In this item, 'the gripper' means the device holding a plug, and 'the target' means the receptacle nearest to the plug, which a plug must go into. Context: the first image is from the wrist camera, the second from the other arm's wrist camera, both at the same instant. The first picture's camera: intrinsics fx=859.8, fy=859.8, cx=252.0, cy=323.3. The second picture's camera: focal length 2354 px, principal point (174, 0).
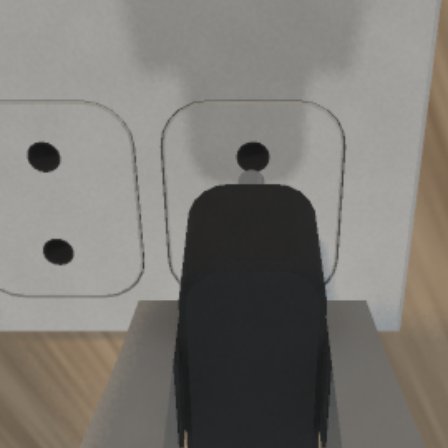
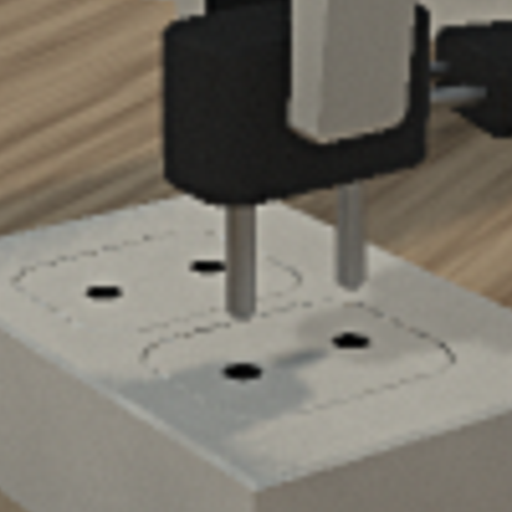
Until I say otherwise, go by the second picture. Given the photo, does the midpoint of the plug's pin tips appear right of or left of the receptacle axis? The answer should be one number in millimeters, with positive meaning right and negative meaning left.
-0.3
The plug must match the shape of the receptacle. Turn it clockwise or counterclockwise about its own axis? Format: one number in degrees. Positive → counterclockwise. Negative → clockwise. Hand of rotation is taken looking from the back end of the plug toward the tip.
0.0
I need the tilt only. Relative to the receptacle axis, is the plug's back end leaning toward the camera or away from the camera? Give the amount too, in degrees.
toward, 0.3°
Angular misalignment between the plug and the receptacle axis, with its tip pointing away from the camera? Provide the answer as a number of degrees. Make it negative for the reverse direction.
0.3
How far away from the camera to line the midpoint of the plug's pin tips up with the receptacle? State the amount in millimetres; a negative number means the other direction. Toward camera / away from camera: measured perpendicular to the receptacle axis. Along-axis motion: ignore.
-0.1
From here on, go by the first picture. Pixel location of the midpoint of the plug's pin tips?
(251, 231)
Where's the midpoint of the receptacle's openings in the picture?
(253, 206)
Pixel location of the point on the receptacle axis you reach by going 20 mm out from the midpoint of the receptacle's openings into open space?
(253, 266)
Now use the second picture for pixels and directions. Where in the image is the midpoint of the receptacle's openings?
(297, 356)
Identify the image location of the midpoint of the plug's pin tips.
(295, 298)
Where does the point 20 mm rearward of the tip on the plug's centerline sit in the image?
(297, 162)
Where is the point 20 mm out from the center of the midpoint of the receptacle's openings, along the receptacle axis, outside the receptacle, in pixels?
(298, 222)
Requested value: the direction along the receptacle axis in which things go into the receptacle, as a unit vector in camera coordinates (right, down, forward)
[0.01, 0.97, 0.25]
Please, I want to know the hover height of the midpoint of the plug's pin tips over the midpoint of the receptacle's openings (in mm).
8.6 mm
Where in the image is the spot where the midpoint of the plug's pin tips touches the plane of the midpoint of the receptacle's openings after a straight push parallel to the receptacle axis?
(295, 356)
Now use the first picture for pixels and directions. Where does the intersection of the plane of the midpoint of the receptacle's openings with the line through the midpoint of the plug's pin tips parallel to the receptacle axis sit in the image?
(251, 207)
